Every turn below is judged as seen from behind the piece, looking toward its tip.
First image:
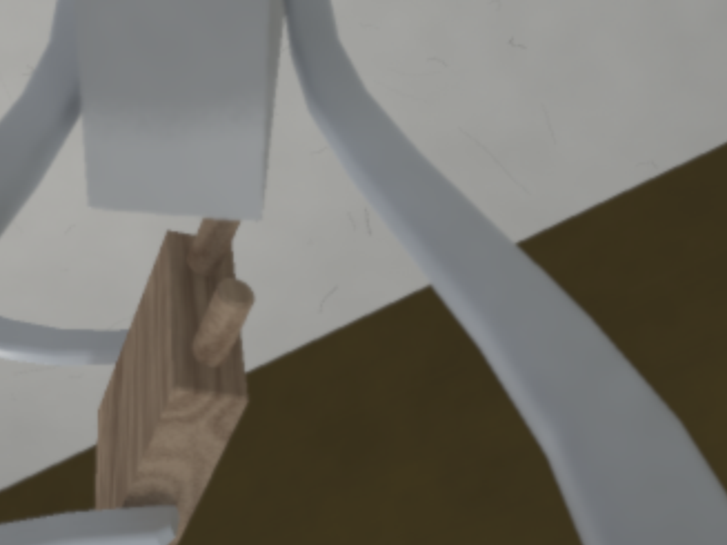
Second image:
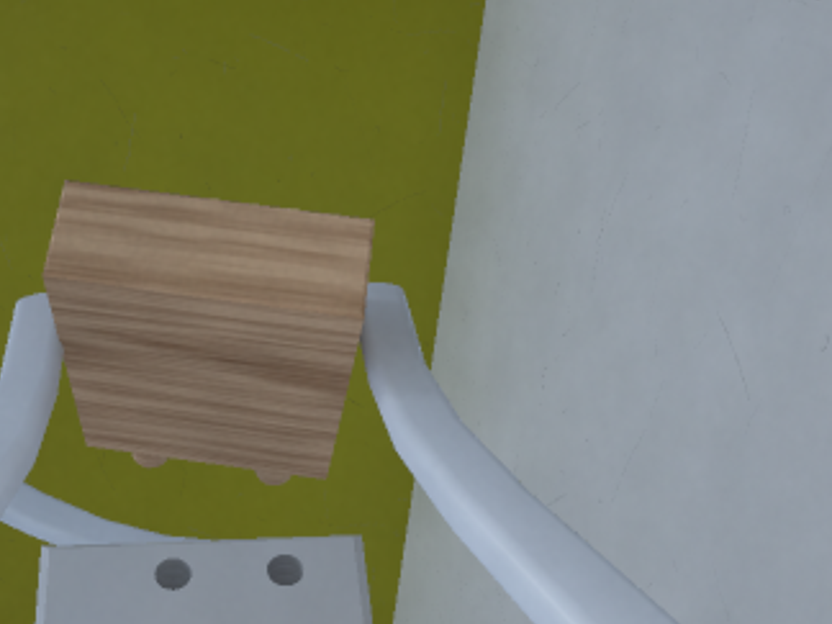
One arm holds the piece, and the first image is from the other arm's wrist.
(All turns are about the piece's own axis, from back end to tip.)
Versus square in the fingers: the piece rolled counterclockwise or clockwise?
clockwise
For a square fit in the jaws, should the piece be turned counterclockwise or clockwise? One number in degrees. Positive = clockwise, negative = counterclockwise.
-10
